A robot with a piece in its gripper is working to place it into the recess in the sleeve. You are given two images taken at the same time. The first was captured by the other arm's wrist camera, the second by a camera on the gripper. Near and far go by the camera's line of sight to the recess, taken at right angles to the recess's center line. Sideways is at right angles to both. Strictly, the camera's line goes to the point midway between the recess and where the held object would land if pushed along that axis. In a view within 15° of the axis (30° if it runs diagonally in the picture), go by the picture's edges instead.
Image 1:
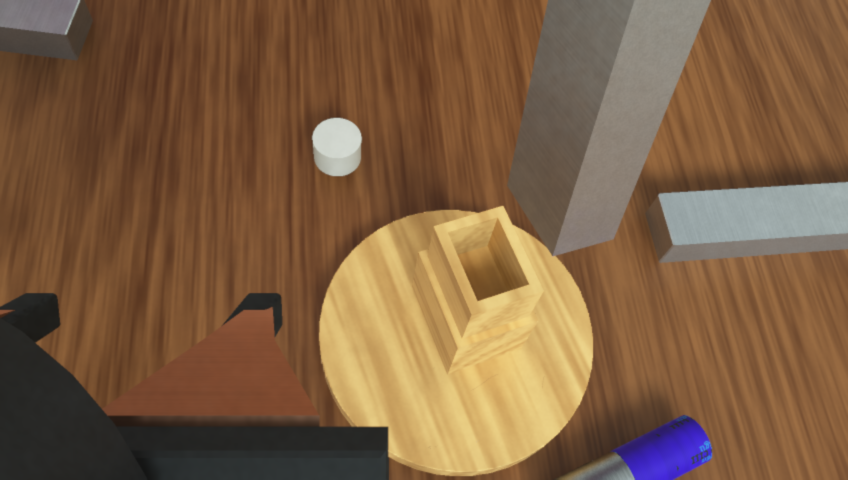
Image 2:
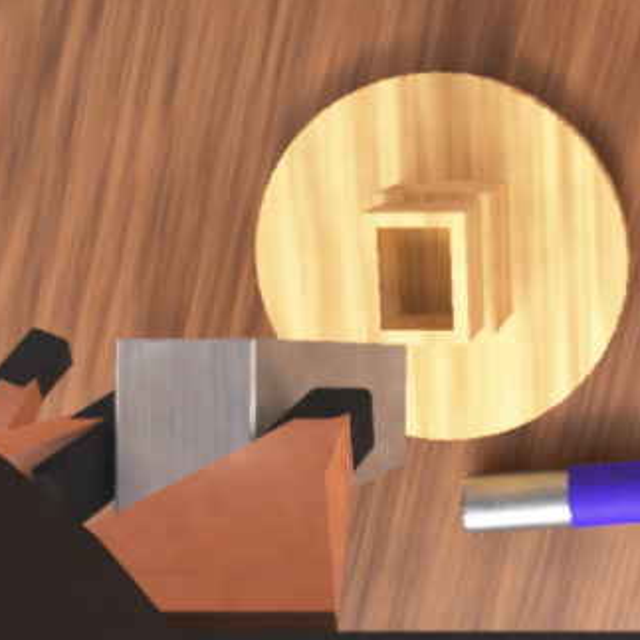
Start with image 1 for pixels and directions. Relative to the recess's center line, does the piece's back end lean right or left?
left
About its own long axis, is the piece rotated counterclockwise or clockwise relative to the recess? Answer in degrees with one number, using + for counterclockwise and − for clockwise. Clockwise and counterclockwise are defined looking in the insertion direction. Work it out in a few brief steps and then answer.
Across its leading end, its midline runs from [530, 220] to [585, 205]
Matched to the recess, that would run from [530, 220] to [585, 205]
So it's rolled about 0°
=> 0
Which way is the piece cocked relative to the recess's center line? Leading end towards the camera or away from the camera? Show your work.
Leading end at [558, 213]
30 mm back along its center line: [596, 90]
If it were straight, that would be at [604, 122]
The difference has a component of 29.4 px away from the camera
At about 4.77 px/mm, that's 29.4 / 4.77 = 6.2 mm
Its back end leans asin(6.2 / 30) = 12° that way, so its leading end points towards the camera
=> towards
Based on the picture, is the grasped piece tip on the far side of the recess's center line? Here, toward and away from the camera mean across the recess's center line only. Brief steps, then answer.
Image 1: leading end at [558, 213], recess at [487, 258]
Image 2: leading end at [365, 403], recess at [415, 279]
Let g be the gap along the axis, d the offset away from image 1's camera, and s the offset to the right in image 1
s ≈ 10.3 mm
In image 1 it looks 13.1 mm out along the axis: 0.46 g + 0.89 d - 0.05 s = 13.1
In image 2 it looks 18.6 mm out along the axis: 0.28 g - 0.95 d - 0.15 s = 18.6
Solving: g = 45.0 mm, d = -7.9 mm
=> no
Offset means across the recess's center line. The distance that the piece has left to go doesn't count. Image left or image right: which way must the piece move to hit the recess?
Image left
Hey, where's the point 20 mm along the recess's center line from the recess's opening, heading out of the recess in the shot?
[501, 220]
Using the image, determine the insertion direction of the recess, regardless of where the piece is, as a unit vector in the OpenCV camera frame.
[-0.09, 0.45, 0.89]
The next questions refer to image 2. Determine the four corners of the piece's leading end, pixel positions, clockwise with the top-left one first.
[326, 347], [404, 346], [404, 460], [326, 461]
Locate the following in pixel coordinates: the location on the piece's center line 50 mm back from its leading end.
[287, 418]
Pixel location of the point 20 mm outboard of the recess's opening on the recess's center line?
[389, 297]
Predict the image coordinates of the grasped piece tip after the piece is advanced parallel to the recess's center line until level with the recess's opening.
[426, 344]
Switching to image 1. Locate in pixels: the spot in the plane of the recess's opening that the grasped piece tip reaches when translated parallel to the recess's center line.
[514, 300]
